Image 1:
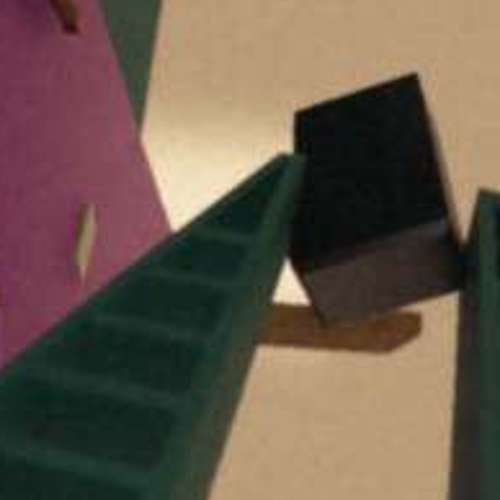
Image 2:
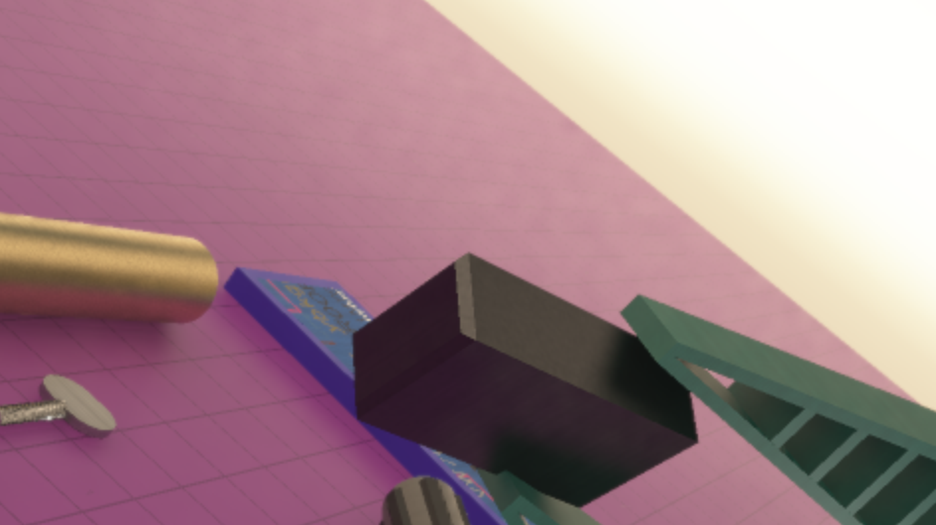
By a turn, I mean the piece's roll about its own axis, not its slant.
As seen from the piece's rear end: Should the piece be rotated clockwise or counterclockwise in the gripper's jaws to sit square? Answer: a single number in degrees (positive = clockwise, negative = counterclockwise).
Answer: 26
